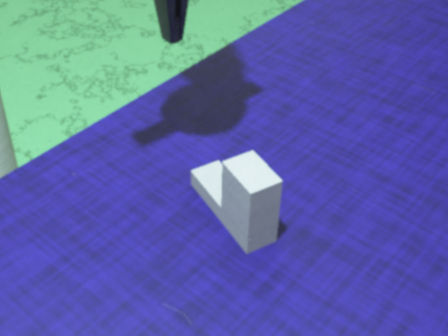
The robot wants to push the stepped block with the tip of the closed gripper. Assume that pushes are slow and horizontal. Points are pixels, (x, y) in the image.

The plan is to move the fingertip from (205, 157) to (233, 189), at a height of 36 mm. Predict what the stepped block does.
It slides, and turns counterclockwise by about 10° (seen from above).
